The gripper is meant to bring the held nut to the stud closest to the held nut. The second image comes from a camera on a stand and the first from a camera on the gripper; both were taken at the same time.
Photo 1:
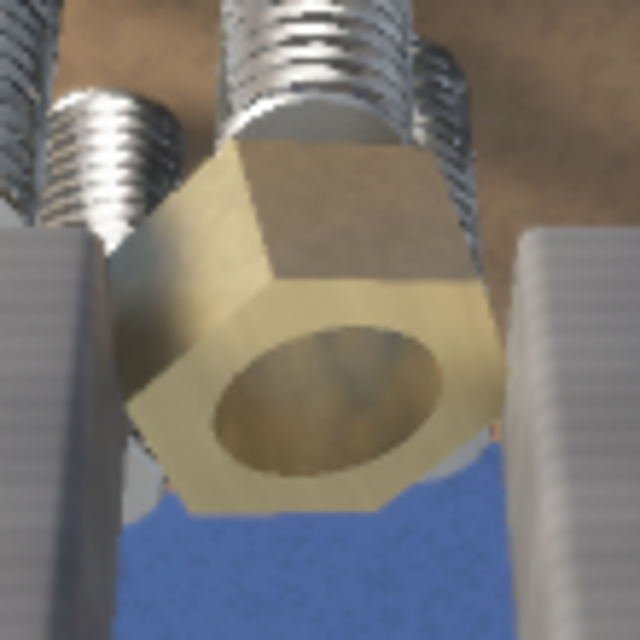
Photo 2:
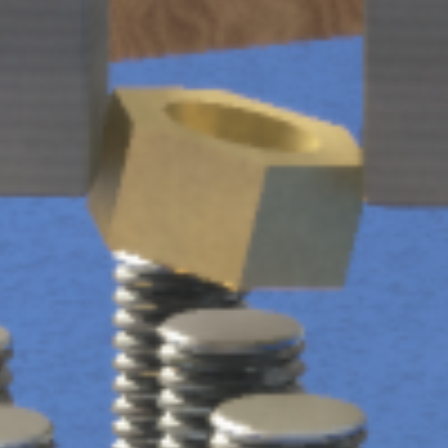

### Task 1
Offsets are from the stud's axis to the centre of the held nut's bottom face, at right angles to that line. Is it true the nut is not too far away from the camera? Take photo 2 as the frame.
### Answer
Yes

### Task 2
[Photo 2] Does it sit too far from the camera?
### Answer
No.

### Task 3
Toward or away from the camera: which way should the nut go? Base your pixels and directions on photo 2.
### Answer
Away from the camera

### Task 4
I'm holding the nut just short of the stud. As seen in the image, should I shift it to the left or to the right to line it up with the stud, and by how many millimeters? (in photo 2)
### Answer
To the right, 1.6 mm

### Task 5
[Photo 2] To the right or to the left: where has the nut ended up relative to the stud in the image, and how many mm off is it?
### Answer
To the left, 1.6 mm

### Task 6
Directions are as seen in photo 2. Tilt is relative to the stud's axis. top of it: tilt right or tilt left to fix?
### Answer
left

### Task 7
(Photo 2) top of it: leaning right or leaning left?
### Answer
right
